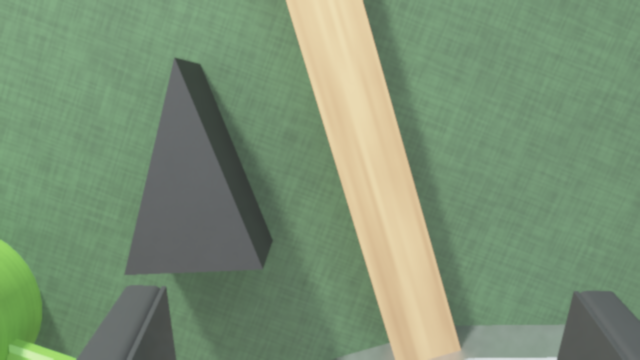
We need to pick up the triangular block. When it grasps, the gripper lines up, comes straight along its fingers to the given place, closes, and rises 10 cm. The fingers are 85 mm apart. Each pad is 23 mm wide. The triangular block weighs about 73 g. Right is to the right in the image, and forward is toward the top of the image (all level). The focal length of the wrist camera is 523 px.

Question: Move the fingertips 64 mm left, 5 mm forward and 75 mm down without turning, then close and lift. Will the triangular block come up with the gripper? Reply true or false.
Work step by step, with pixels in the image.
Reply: Open fingertips: [54, 222] and [291, 225]
Their height above the table: 45 mm
Way in: clear.
Between the pads: nothing. They close 2 mm short of it.
Answer: false

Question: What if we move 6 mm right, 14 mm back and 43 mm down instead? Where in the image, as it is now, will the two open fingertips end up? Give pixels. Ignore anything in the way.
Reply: [233, 307] and [514, 311]

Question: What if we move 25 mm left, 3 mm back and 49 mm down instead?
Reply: [137, 268] and [411, 271]
